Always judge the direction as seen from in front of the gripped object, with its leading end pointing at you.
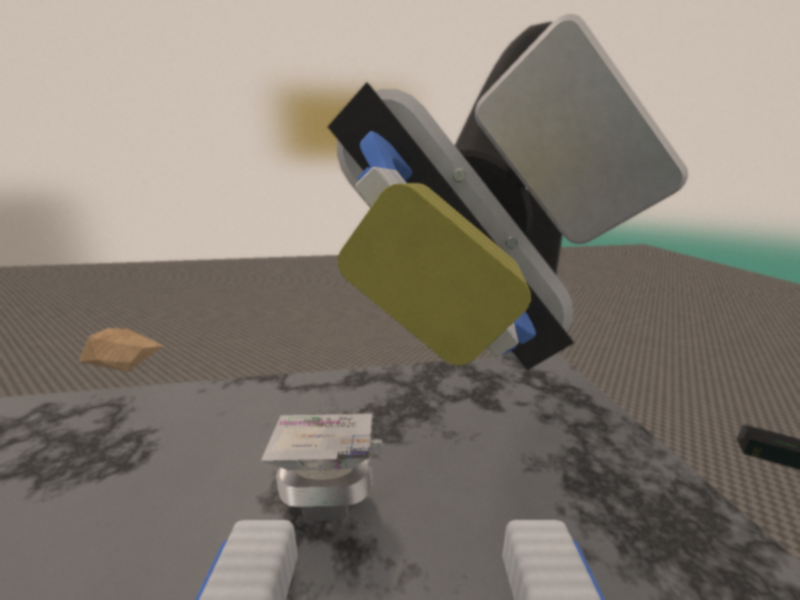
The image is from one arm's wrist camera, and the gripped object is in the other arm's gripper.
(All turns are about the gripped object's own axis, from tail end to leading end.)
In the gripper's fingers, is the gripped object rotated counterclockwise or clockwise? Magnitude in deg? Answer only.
11 degrees counterclockwise
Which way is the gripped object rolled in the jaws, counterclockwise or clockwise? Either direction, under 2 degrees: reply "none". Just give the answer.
Counterclockwise
